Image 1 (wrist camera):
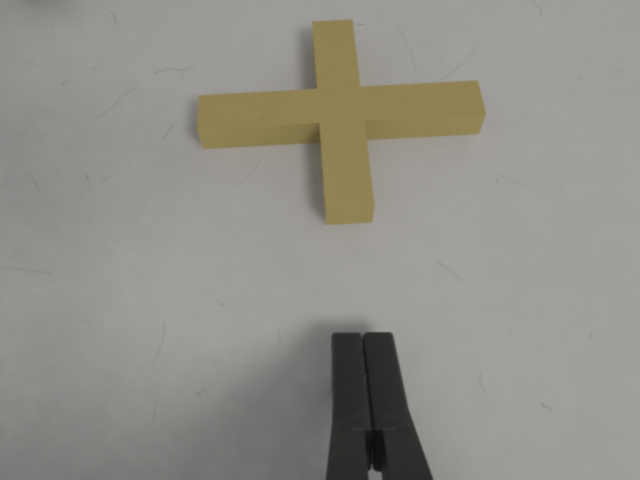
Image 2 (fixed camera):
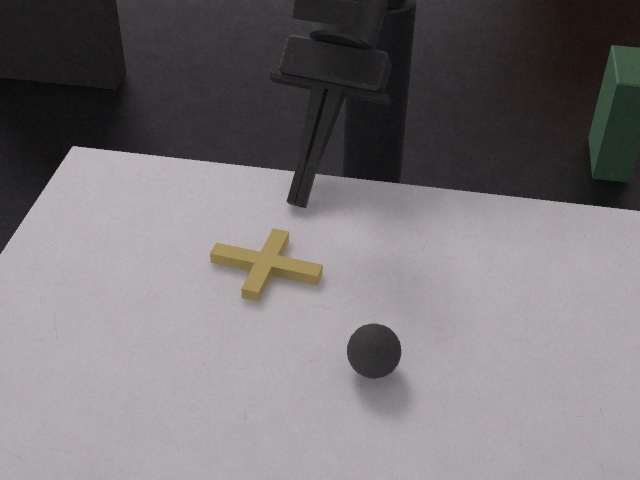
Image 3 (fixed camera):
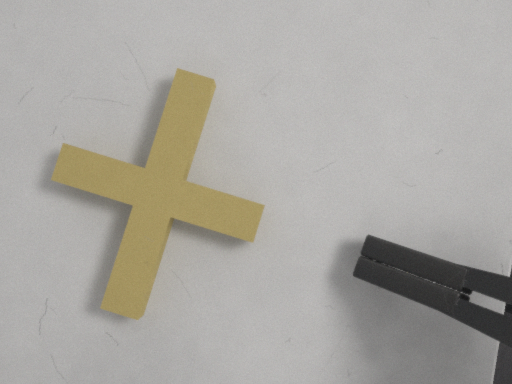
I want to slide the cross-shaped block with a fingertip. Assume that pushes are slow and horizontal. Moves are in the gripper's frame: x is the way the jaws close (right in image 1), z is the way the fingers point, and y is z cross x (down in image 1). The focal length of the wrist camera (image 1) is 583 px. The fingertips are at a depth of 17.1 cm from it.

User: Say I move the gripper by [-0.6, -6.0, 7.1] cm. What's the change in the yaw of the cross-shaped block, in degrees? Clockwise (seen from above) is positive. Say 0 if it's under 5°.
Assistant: 0
